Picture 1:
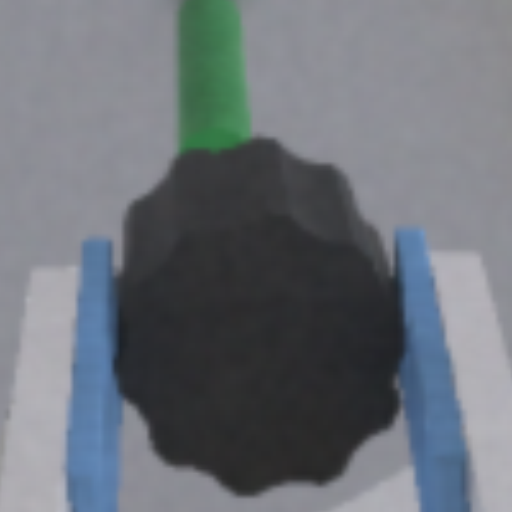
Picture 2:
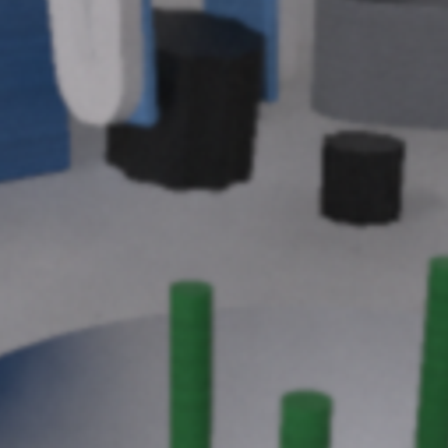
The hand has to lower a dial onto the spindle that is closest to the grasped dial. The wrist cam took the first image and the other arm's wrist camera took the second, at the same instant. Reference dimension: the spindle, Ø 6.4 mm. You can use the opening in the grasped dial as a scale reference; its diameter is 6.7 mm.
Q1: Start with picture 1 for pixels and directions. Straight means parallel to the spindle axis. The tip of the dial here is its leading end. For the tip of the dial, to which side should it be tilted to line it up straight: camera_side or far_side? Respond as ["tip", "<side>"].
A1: ["tip", "camera_side"]

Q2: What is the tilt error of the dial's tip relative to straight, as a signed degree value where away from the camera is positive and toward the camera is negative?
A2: +7°

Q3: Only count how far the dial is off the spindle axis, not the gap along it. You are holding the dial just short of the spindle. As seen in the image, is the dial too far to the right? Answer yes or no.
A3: Yes

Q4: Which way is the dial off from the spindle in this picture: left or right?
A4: right
